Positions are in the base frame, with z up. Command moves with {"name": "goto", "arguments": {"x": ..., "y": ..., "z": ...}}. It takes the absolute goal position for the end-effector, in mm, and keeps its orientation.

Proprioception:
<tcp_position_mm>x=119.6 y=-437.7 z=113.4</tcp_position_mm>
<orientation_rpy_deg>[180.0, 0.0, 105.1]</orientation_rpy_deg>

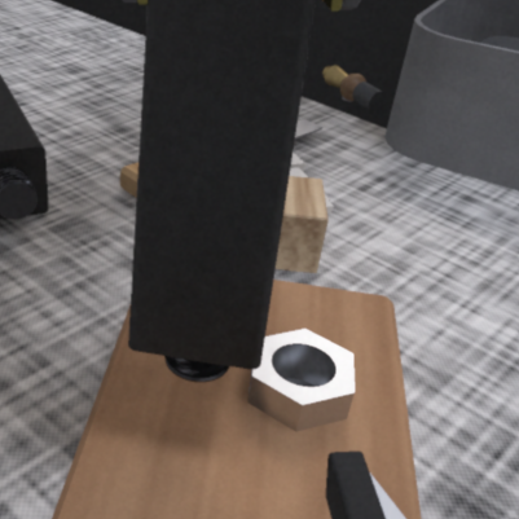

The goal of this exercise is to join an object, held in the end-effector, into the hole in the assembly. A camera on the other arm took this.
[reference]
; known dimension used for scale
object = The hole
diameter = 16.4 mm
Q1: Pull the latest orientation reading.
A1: [180.0, 0.0, 105.1]
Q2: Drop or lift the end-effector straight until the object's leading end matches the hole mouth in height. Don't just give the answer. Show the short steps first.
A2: Now at x=119.6 y=-437.7 z=113.4
Move by x=0.0 y=0.0 z=-7.2
x: 119.6 + 0.0 = 119.6
y: -437.7 + 0.0 = -437.7
z: 113.4 - 7.2 = 106.2
So: {"name": "goto", "arguments": {"x": 119.6, "y": -437.7, "z": 106.2}}
